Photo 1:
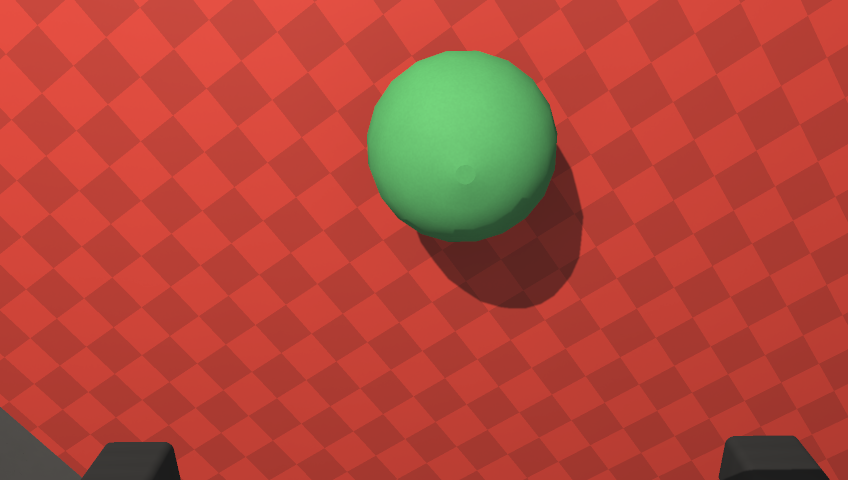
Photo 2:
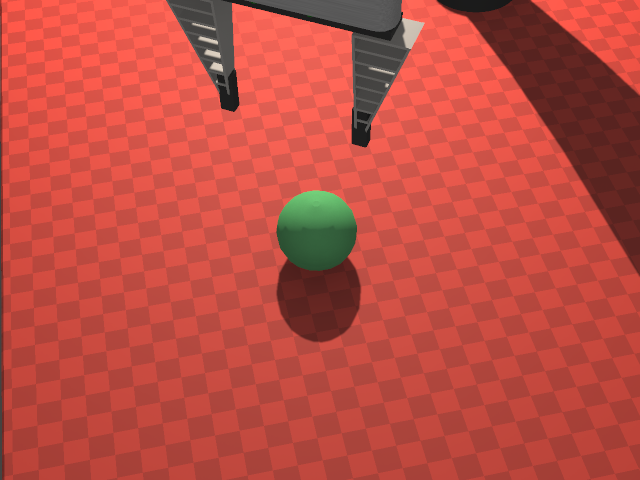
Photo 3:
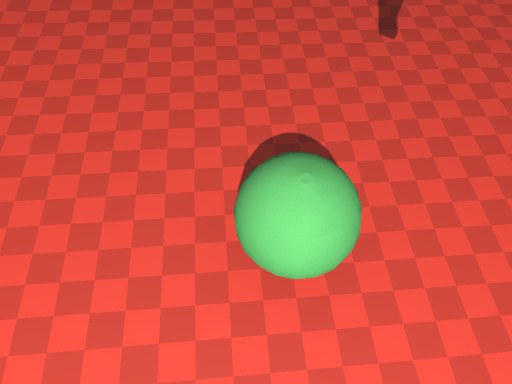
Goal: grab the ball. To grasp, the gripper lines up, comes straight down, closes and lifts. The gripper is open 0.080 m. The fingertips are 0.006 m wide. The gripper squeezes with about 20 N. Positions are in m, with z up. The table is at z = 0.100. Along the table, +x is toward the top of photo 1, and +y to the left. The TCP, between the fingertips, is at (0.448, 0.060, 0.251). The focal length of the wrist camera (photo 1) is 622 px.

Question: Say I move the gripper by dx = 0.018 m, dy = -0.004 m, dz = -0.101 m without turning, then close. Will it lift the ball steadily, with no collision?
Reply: No.

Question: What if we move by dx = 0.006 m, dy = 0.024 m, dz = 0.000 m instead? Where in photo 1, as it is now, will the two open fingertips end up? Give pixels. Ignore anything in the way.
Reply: (9, 426) and (559, 420)

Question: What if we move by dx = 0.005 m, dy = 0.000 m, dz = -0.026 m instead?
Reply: (227, 340) and (665, 333)
